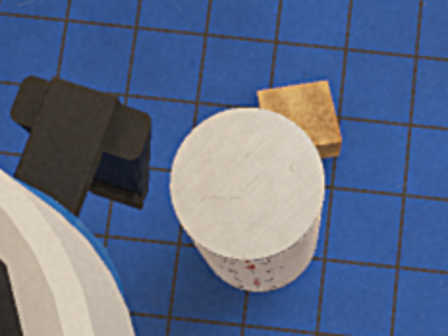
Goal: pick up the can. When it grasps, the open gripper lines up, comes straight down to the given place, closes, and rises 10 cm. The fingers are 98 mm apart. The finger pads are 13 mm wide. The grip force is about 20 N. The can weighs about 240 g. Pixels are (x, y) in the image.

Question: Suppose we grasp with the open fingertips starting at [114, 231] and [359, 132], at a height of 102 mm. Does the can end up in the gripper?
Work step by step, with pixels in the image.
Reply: Way in: clear.
The fingers overlap it by 32 mm from their tips.
Width at the pads: 52 mm
Once gripped, the pads press on it about 5° from head-on.
Weight: about 240 g
Center of mass: [254, 211], 7 mm horizontally from the middle of where it's gripped
The pads can hold that.
Answer: Yes.
